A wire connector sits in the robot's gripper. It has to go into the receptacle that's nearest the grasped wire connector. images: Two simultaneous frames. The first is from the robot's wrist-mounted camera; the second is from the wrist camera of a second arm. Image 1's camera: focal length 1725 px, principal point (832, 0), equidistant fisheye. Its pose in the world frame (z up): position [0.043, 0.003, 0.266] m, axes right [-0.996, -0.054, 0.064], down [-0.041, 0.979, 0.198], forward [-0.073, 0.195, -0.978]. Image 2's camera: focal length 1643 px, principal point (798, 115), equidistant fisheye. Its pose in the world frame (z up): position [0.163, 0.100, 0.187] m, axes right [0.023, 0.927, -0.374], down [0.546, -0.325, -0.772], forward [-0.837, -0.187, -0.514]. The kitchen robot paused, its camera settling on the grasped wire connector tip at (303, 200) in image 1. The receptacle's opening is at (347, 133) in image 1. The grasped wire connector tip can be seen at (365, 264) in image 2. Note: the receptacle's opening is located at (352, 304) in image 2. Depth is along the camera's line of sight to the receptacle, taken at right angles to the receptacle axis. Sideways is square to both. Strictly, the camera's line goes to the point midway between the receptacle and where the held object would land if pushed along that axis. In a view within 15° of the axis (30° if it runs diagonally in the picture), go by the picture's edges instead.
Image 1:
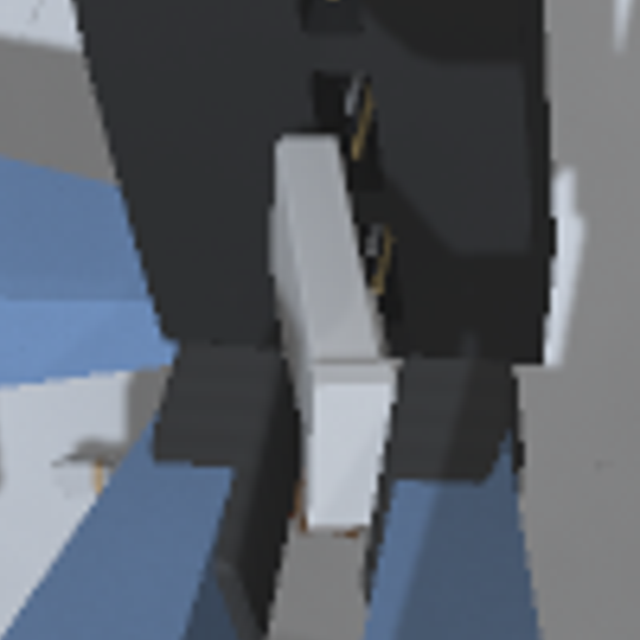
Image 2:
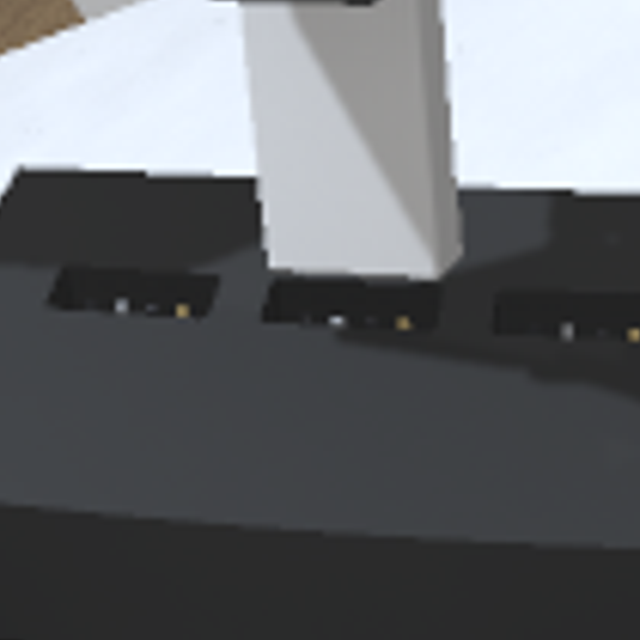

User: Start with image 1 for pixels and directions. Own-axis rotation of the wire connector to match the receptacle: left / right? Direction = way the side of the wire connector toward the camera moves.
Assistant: left
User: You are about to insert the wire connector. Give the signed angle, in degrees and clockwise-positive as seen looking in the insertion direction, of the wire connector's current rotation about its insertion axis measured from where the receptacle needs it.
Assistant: +11°
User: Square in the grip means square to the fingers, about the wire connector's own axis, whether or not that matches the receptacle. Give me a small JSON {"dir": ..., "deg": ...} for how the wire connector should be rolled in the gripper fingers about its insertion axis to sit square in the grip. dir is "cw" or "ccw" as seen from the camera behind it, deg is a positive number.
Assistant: {"dir": "ccw", "deg": 10}
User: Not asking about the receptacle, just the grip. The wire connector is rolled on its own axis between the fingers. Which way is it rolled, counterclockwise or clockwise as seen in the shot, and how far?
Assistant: Clockwise, 10°
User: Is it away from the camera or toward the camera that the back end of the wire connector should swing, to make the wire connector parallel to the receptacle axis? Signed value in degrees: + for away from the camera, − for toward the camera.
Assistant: 10
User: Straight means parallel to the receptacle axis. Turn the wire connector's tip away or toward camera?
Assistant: toward
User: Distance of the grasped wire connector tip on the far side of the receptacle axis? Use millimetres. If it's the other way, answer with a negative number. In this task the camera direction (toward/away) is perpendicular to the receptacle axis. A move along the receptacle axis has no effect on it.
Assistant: 3
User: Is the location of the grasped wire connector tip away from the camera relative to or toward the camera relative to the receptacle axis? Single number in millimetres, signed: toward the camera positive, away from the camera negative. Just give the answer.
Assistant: -3
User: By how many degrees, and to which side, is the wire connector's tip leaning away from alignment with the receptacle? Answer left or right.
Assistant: 15 degrees, left
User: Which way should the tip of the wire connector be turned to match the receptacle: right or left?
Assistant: Right
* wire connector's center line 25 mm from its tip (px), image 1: (341, 414)
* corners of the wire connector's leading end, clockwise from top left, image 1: (276, 136), (337, 136), (328, 260), (270, 261)
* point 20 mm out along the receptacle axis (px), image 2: (325, 69)
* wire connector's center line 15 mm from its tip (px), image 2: (344, 52)
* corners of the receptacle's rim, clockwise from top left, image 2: (273, 277), (445, 285), (436, 331), (257, 322)
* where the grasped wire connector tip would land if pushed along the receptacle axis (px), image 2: (373, 331)
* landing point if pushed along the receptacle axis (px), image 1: (317, 150)
